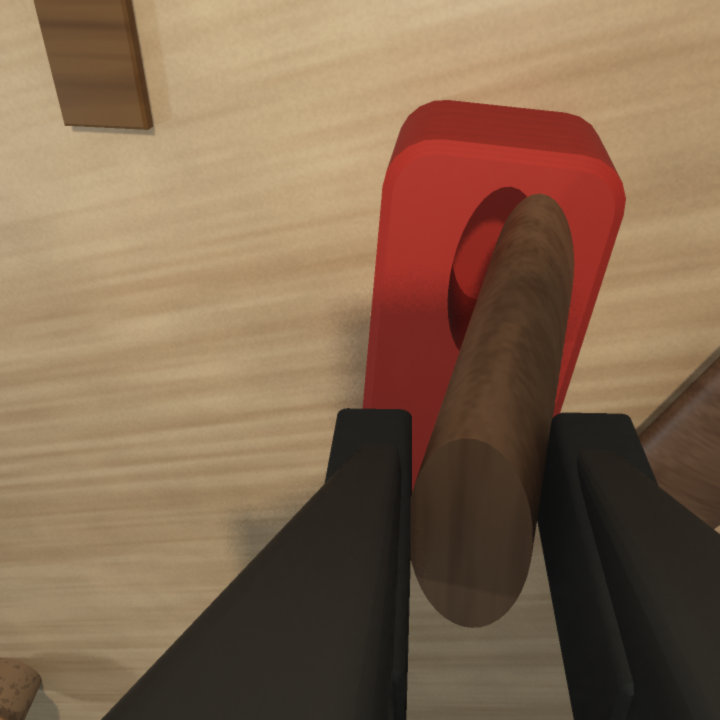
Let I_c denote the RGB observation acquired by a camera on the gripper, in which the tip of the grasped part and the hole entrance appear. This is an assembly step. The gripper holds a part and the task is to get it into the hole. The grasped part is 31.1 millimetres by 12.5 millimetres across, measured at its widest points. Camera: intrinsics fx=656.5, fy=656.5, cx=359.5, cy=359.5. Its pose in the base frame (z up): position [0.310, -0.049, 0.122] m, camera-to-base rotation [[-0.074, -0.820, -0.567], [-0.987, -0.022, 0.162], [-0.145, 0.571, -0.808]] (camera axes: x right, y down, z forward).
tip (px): (529,288)
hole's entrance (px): (491,281)
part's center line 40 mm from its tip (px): (482,485)
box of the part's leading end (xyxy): [488, 195, 574, 365]
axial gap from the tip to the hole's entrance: 6.2 mm
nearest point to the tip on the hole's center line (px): (491,300)
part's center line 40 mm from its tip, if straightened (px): (554,474)
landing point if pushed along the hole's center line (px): (527,269)
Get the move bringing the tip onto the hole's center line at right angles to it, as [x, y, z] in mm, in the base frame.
[-2.1, 5.6, 0.0]
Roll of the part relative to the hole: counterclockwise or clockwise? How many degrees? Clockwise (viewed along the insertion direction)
counterclockwise, 6 degrees
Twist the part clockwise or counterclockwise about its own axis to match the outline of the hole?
clockwise
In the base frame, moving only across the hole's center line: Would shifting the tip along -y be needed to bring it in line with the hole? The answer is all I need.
no
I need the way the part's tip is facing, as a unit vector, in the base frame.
[0.07, -0.18, -0.98]
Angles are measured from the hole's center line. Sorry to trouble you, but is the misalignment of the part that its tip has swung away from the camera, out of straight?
No
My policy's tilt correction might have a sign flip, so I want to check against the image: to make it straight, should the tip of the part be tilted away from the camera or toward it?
The tip should be tilted away from the camera.
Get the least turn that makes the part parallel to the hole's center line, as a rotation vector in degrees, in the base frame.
[10, 4, 0]
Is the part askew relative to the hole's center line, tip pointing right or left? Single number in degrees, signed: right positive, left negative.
11
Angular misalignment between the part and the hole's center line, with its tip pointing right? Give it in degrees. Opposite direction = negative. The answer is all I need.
11
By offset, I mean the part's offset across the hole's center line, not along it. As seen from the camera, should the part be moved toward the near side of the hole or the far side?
far
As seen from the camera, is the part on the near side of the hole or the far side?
near
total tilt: 11 degrees
